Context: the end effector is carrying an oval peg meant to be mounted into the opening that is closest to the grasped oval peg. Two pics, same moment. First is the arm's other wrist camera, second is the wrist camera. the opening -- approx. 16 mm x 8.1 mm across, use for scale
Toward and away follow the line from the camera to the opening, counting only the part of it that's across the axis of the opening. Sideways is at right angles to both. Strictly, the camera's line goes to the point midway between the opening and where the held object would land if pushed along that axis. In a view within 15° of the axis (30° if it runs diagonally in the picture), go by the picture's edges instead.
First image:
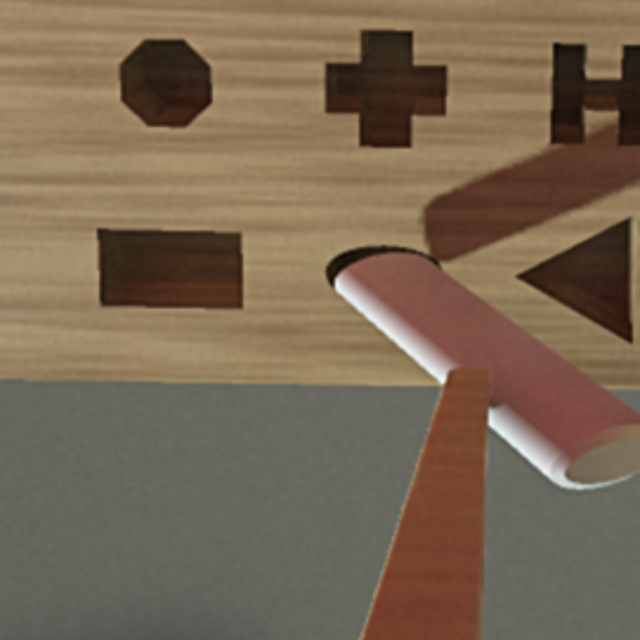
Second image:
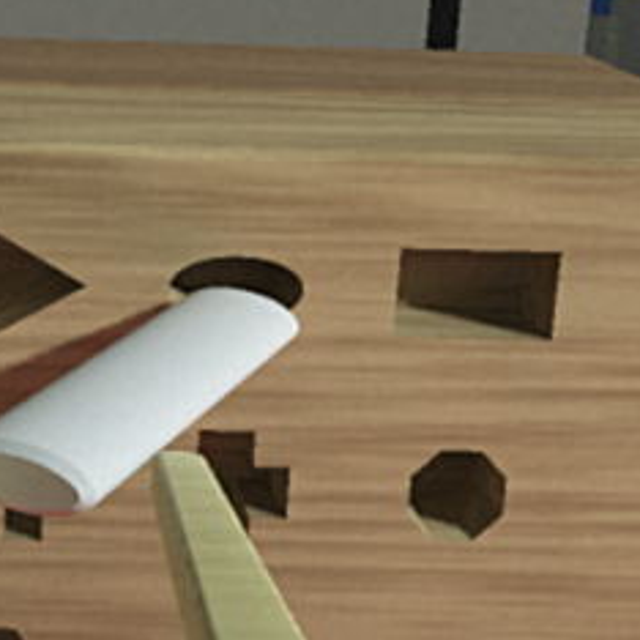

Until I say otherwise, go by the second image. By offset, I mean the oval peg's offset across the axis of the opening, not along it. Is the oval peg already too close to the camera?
No
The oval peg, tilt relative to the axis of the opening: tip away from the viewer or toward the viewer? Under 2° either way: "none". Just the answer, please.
away
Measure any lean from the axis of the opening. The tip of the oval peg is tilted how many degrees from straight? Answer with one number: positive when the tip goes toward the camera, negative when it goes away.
-17°
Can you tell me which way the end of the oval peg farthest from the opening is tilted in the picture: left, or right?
Left
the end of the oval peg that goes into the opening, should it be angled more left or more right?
left
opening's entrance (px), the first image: x=384, y=273
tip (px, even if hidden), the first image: x=381, y=273
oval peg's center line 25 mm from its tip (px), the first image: x=471, y=345
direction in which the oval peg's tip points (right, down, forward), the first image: [-0.53, -0.22, 0.82]
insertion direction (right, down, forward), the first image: [-0.04, -0.21, 0.98]
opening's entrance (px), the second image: x=236, y=289
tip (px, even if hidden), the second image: x=241, y=314
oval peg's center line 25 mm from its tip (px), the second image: x=155, y=377
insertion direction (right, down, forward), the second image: [-0.04, -0.21, 0.98]
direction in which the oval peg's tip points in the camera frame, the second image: [0.46, -0.14, 0.88]
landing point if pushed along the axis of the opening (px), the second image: x=235, y=302
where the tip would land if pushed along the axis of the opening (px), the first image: x=384, y=262
